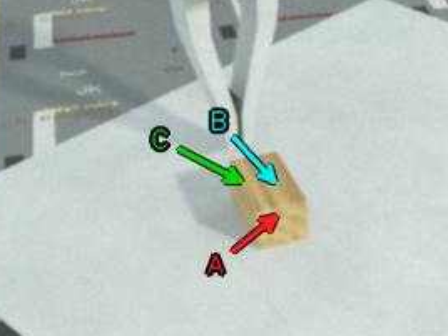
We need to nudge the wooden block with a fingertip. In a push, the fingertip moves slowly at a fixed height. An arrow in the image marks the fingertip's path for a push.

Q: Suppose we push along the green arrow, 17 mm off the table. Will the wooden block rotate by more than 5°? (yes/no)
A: no
